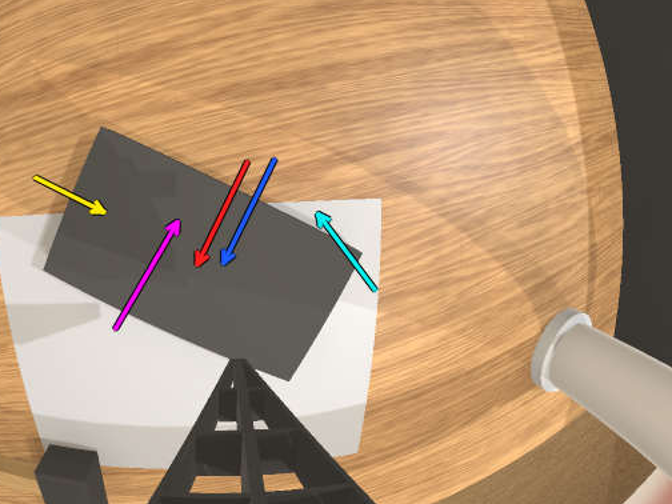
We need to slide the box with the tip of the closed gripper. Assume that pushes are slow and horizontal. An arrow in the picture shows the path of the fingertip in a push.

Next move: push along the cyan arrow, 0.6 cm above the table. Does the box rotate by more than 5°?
Yes
